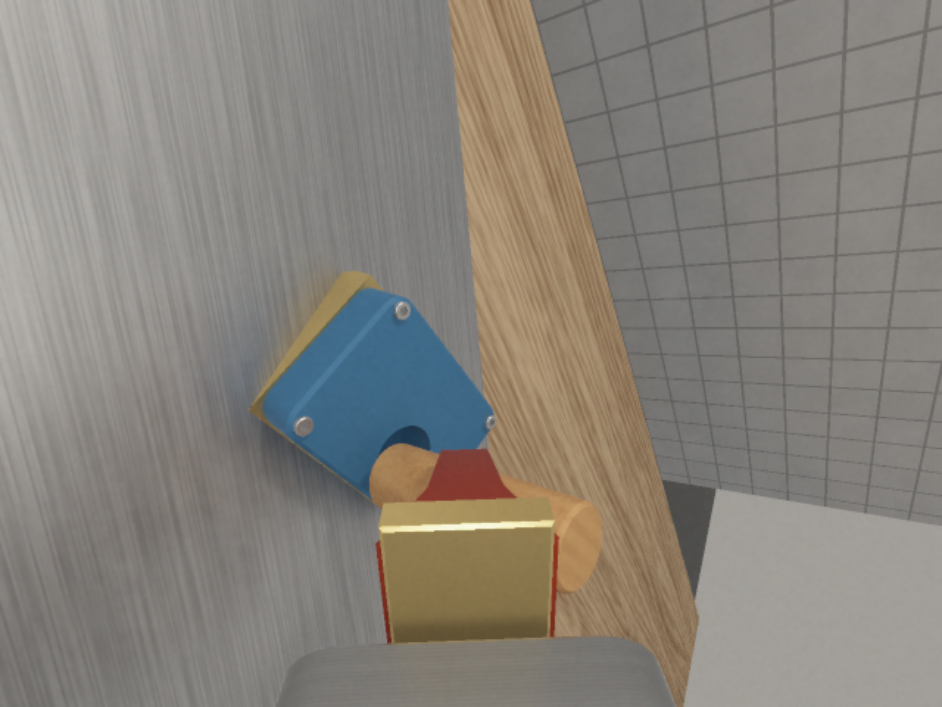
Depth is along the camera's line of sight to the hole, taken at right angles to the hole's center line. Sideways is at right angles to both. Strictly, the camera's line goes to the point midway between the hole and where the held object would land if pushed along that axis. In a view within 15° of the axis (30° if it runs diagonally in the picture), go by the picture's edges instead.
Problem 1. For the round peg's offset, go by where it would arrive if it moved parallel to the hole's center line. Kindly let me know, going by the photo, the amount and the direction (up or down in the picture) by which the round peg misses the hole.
Down, 7 mm
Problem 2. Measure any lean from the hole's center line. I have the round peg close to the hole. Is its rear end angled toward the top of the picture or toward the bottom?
Top
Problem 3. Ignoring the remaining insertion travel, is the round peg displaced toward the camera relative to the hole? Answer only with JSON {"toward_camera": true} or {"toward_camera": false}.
{"toward_camera": true}
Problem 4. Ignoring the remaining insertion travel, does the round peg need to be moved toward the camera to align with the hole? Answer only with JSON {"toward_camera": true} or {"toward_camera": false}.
{"toward_camera": false}
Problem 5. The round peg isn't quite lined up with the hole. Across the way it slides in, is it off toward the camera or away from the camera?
toward
